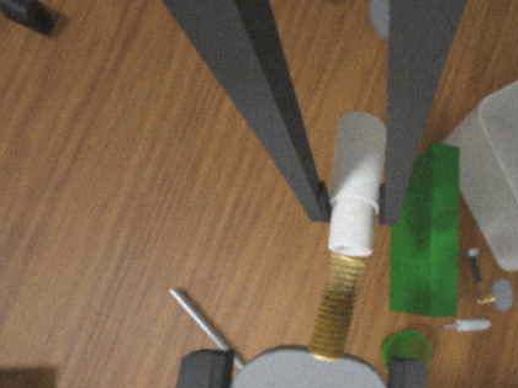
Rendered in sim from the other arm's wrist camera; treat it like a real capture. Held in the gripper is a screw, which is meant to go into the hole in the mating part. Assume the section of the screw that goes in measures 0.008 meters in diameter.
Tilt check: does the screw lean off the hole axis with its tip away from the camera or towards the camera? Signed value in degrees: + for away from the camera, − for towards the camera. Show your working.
If it were straight, the screw would be seen about 78° from end-on
It's seen about 85° from end-on
Its rear end leans 85 - 78 = 7° away from the camera, so its tip points towards the camera
Answer: -7
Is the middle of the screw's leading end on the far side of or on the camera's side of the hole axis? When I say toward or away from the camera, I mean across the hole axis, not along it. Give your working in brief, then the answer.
Tip at [349, 258], hole at [350, 251]
Gap along the axis ≈ 10.9 mm
Pushed straight in, it lands at [353, 208]
Its miss has a component of 40.3 px towards the camera
Scale that way ≈ 1.06 px/mm
Offset = 40.3 / 1.06 = 38.0 mm
Answer: Camera's side
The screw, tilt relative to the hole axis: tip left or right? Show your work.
Tip at [349, 258]
20 mm back along its center line: [326, 350]
If it were straight, that would be at [339, 354]
The difference has a component of 14.3 px left
At about 4.93 px/mm, that's 14.3 / 4.93 = 2.9 mm
Its rear end leans asin(2.9 / 20) = 8° that way, so its tip points right
Answer: Right
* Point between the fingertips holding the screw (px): [318, 355]
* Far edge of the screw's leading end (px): [349, 260]
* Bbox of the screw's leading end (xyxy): [331, 253, 366, 263]
